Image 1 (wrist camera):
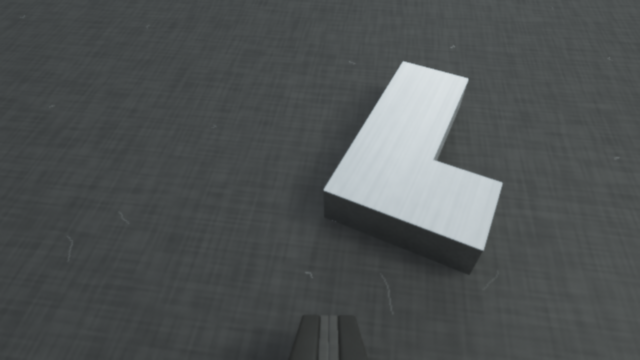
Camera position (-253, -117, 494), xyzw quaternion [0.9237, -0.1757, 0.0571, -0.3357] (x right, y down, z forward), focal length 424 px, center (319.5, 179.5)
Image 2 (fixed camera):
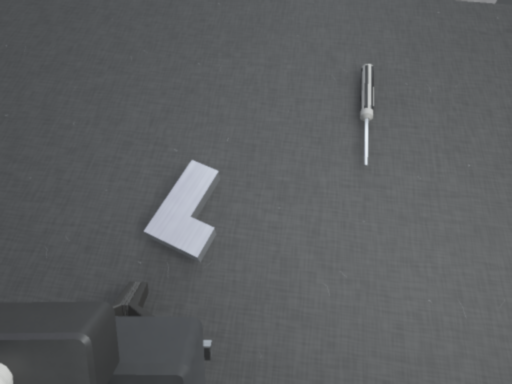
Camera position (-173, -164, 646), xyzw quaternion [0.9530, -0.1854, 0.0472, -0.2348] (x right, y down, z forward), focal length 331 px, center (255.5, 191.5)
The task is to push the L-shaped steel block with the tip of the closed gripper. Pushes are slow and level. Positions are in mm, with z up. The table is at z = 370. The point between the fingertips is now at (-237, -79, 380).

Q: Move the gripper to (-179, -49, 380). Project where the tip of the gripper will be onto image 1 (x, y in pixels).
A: (452, 190)

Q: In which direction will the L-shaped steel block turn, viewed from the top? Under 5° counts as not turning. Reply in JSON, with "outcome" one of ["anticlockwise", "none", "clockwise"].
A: {"outcome": "anticlockwise"}

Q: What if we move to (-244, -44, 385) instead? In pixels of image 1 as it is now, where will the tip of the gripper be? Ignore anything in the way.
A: (263, 229)

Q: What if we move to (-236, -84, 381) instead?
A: (341, 348)

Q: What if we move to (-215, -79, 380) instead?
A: (400, 305)
